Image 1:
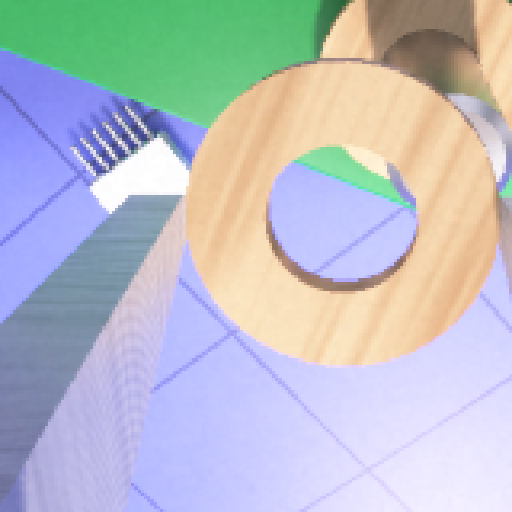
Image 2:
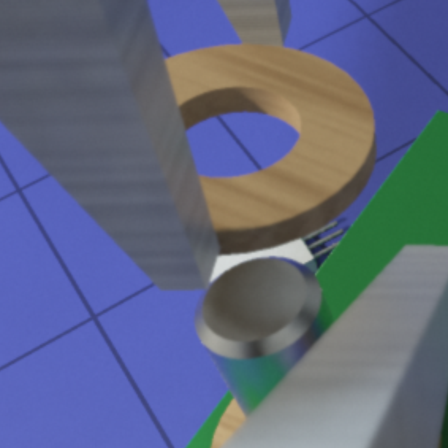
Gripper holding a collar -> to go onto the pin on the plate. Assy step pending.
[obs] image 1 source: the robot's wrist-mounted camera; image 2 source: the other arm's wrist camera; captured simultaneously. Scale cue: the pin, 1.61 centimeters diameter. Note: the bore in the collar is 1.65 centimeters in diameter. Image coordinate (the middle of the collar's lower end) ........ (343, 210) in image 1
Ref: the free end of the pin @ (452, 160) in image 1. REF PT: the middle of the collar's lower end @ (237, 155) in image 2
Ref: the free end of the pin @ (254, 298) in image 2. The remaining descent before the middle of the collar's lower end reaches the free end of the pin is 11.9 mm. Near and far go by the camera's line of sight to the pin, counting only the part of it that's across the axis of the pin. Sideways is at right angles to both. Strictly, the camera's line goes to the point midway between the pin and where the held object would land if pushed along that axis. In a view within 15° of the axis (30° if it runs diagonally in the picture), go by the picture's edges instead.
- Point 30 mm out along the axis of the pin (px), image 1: (481, 271)
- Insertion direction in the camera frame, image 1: [0.02, -0.40, 0.91]
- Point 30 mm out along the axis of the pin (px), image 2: (168, 124)
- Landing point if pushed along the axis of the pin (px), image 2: (264, 219)
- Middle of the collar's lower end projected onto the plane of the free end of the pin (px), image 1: (344, 171)
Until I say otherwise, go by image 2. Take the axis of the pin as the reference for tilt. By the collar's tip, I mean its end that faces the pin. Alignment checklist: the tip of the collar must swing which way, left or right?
right
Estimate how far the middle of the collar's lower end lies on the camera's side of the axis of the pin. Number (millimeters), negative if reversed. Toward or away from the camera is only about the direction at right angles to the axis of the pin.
-12.0
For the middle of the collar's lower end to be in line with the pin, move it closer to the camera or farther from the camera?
Closer
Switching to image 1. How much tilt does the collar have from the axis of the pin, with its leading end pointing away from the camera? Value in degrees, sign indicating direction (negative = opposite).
7.6
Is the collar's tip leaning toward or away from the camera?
It's leaning away from the camera.
